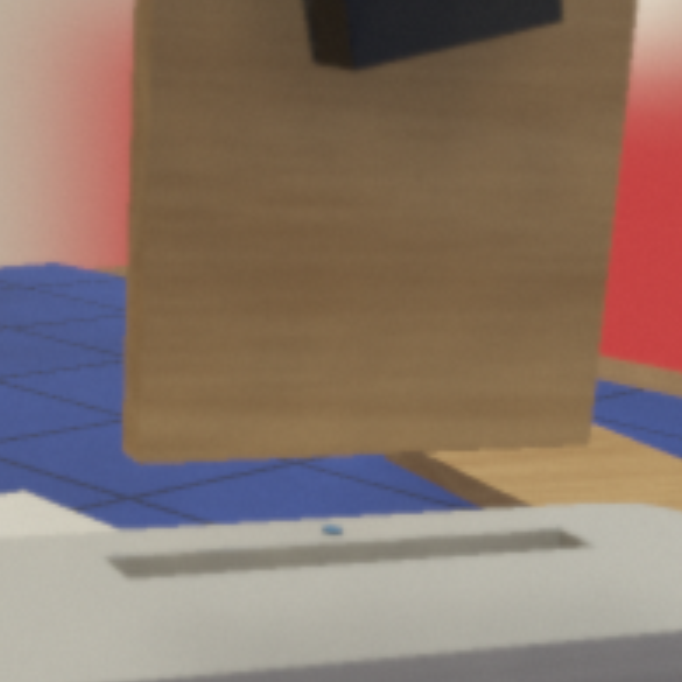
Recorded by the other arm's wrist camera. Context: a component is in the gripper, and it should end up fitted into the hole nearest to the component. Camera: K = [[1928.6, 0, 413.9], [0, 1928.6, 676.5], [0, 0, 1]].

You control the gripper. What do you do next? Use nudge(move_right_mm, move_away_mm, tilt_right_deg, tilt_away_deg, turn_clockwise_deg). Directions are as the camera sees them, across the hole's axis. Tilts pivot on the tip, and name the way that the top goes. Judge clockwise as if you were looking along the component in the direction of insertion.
nudge(0.2, 0.1, 0, 0, 0)
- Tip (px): (366, 449)
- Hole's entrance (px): (361, 551)
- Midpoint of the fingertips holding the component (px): (404, 37)
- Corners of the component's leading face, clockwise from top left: (121, 452), (565, 435), (589, 446), (138, 465)
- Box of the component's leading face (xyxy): [121, 435, 589, 465]
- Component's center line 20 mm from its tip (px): (382, 224)
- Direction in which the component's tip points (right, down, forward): [-0.08, 0.94, 0.34]
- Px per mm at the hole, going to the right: 10.8
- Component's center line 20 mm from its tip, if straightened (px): (382, 224)
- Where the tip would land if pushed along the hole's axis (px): (359, 551)
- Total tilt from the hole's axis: 0 degrees
